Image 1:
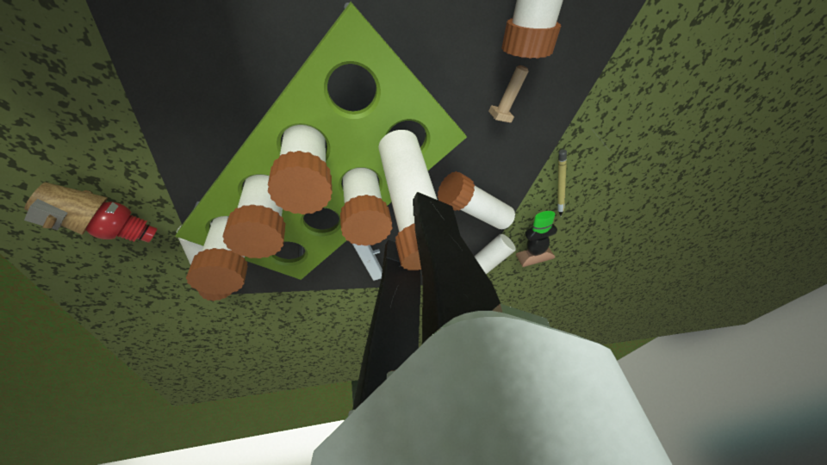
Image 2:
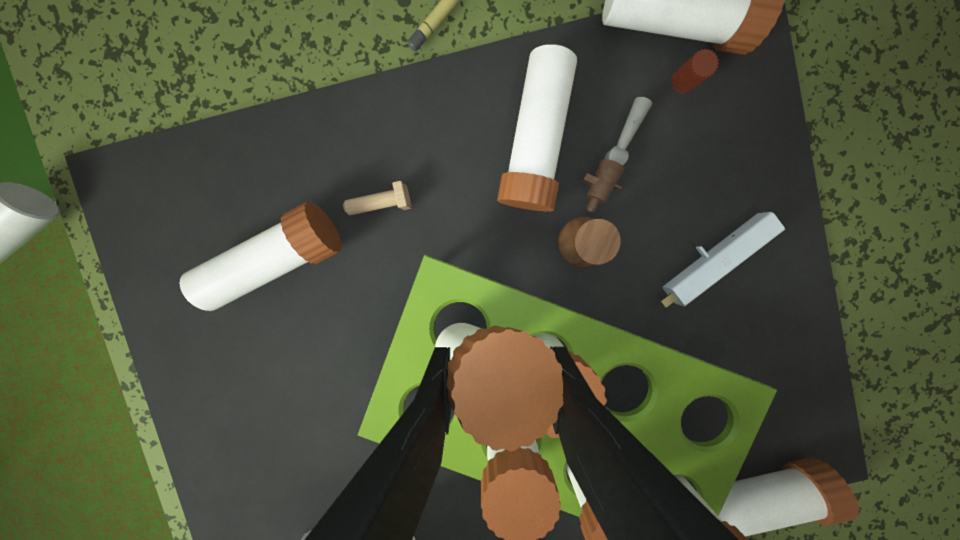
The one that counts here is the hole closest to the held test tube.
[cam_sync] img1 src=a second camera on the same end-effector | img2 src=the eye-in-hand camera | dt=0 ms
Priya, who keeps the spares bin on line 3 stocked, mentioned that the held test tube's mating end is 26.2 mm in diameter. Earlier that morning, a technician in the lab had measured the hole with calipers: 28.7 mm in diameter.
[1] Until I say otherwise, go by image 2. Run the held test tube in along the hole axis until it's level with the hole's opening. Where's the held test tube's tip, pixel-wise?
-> (461, 344)

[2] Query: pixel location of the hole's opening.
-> (459, 329)

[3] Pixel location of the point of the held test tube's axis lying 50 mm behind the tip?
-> (483, 367)

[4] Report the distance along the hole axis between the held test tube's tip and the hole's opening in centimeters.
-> 0.7 cm

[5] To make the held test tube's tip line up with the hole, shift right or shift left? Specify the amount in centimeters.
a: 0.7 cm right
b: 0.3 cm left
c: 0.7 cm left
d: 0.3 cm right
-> b

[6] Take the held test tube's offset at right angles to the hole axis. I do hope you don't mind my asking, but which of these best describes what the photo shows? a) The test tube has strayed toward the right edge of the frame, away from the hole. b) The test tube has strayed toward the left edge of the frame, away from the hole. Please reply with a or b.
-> a

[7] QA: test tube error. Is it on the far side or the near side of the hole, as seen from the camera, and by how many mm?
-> Far side, 8 mm

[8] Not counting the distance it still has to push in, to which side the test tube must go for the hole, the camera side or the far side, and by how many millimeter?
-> To the camera side, 8 mm.

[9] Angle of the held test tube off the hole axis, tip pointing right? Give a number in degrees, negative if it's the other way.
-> -11

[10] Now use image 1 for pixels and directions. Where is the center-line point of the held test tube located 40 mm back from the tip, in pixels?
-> (412, 193)

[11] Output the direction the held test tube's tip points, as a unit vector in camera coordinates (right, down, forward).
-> [-0.24, -0.87, 0.44]

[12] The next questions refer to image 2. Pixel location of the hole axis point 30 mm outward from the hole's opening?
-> (455, 345)

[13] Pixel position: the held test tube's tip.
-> (460, 348)

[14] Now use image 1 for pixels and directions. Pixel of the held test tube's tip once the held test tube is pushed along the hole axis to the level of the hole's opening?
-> (396, 138)

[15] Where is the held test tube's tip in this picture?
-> (397, 144)

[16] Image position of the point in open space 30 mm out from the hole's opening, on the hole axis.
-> (416, 166)

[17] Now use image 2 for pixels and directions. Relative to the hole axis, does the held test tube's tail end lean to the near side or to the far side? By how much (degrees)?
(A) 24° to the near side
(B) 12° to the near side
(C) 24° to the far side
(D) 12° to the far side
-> B

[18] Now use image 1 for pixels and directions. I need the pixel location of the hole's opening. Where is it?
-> (407, 141)

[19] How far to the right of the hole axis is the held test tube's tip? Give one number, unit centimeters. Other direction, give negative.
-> -0.7
